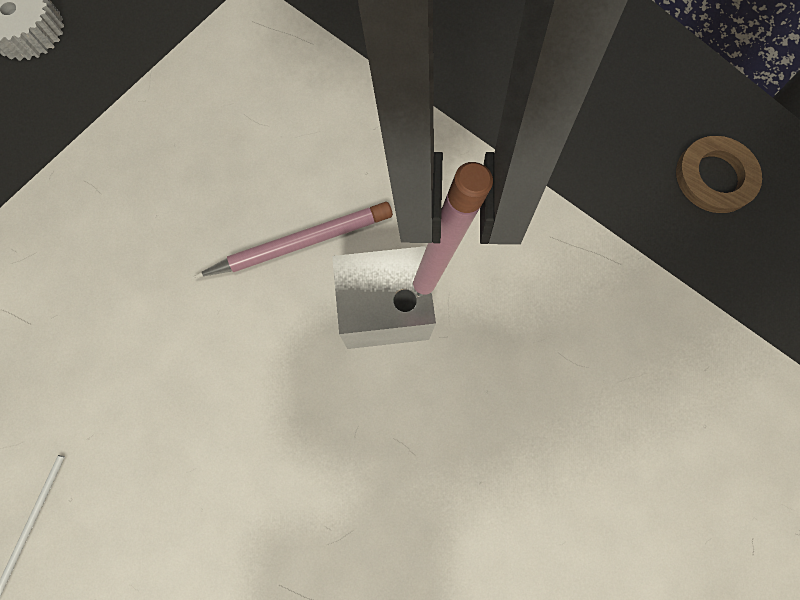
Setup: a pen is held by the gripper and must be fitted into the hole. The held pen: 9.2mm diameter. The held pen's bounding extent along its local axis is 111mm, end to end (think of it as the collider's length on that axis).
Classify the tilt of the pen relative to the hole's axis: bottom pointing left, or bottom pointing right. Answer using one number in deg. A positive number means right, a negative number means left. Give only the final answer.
-4
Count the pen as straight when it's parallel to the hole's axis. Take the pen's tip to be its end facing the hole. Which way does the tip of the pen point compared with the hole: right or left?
Left
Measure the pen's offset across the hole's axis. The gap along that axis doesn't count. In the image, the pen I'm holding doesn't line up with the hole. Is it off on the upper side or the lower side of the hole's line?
upper
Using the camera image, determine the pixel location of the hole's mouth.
x=405, y=300
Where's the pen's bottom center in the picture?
x=418, y=296
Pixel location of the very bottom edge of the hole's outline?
x=405, y=311
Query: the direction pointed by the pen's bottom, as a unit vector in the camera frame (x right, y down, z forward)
[-0.09, 0.24, 0.97]
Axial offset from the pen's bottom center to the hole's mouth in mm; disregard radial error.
Unclear from nearly end-on: about 0 to 22 mm. A look from the side would help.
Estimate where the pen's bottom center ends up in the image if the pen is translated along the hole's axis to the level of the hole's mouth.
x=417, y=297
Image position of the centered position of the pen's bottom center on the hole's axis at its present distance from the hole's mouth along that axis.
x=405, y=299
